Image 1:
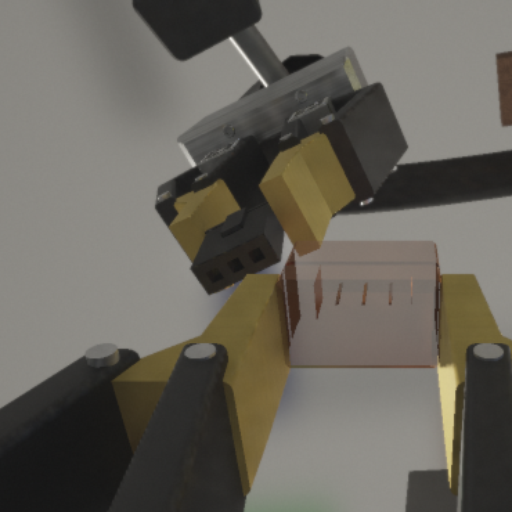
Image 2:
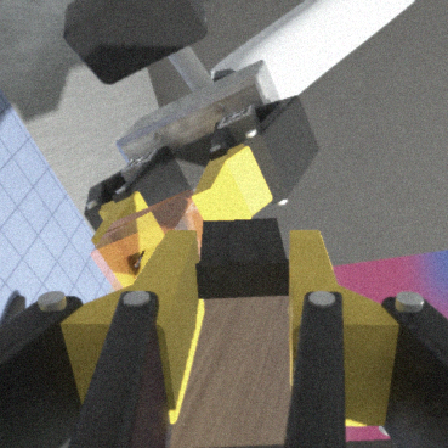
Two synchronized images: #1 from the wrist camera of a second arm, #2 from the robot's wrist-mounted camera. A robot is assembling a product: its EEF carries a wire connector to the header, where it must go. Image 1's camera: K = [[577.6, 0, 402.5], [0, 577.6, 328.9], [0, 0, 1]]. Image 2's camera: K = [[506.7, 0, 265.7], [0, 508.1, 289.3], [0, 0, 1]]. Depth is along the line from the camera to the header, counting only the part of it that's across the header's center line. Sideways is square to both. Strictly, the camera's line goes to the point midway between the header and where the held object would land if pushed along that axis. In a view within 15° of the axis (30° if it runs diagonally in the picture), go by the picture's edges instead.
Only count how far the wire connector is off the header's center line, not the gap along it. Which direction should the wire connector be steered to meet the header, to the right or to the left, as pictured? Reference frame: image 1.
It should be steered to the right.
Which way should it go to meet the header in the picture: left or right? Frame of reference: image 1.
Right
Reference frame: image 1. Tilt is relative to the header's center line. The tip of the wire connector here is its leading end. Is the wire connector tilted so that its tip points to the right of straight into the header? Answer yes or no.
yes
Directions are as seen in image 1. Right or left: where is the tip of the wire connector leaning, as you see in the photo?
right
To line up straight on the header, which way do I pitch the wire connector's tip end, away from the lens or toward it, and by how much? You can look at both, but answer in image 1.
Away from the lens, 4°
